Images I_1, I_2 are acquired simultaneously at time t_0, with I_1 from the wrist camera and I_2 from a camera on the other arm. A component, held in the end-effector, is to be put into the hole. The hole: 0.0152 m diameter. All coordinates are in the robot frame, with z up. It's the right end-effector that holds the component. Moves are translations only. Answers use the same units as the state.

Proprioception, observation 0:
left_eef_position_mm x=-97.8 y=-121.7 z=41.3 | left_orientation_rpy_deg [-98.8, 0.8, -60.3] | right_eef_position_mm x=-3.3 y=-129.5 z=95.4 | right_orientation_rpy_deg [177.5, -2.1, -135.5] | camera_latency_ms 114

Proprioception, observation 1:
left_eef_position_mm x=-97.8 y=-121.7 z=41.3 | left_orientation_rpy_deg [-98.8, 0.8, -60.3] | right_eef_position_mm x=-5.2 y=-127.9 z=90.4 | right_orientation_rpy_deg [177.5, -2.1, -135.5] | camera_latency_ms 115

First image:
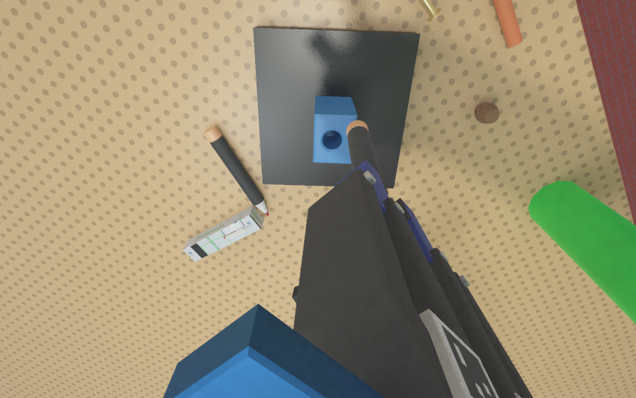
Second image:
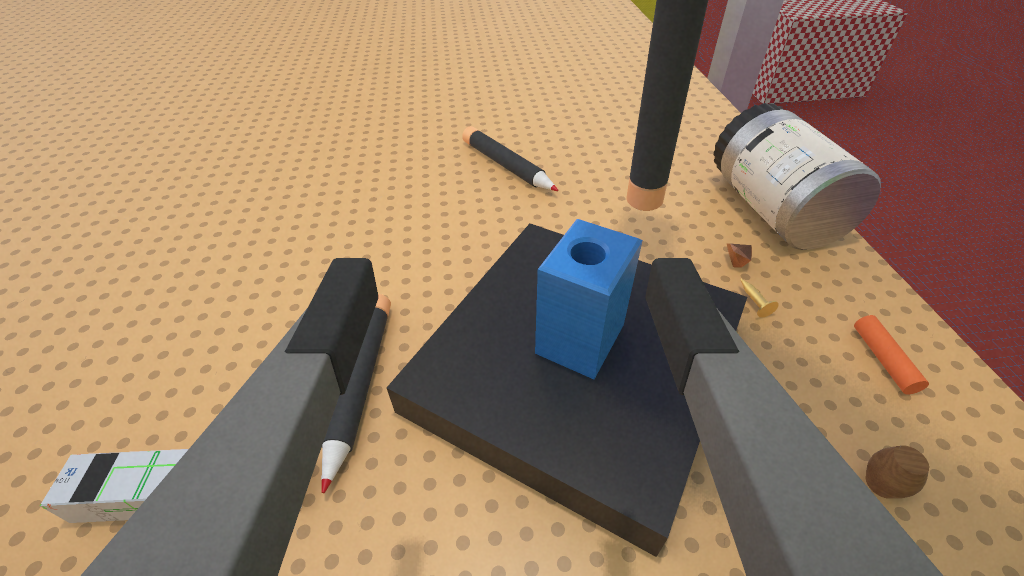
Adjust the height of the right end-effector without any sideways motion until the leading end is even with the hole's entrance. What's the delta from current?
x=0.0 y=0.0 z=-20.9
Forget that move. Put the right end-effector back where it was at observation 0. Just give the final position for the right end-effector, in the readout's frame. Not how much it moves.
x=-3.3 y=-129.5 z=95.4
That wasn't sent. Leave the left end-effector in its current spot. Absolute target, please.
x=-97.8 y=-121.7 z=41.3
